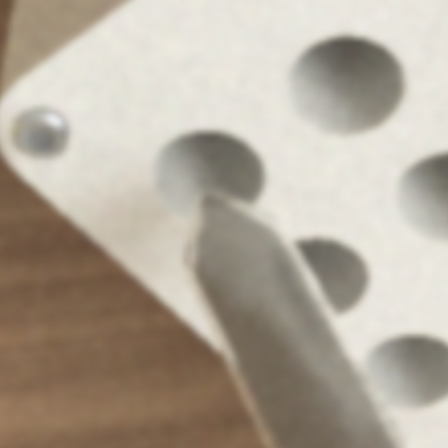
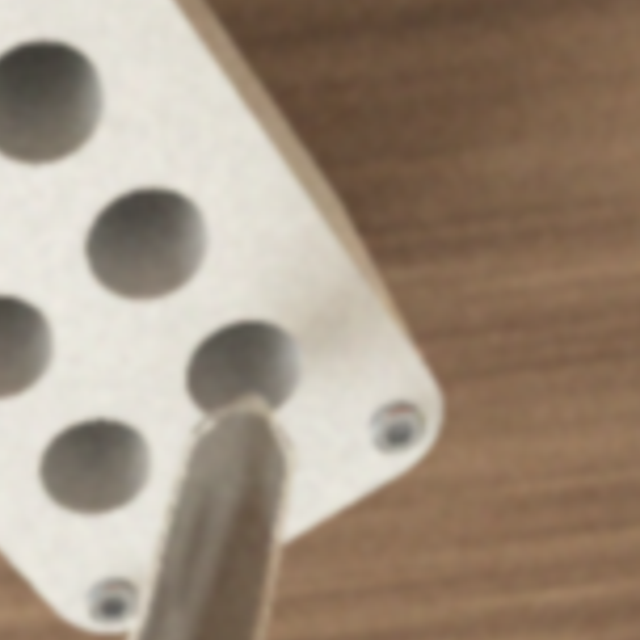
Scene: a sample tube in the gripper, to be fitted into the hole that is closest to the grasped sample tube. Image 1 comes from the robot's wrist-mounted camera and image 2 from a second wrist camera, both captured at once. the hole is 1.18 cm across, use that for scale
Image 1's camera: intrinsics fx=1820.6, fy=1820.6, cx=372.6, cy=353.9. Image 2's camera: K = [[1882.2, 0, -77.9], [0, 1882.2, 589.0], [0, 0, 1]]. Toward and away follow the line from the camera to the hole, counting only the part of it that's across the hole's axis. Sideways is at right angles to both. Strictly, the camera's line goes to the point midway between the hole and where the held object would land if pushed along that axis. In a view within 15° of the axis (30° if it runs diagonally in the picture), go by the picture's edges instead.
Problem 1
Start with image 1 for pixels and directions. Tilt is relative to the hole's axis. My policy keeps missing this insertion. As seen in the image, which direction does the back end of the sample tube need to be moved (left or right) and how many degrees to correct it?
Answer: Left, 18 degrees

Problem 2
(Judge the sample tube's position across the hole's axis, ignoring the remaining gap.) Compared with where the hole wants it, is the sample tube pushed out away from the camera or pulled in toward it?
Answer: Pulled in

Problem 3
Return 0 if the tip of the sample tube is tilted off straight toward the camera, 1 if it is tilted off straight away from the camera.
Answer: 1

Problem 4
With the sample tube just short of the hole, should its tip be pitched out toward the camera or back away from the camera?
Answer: Out toward the camera
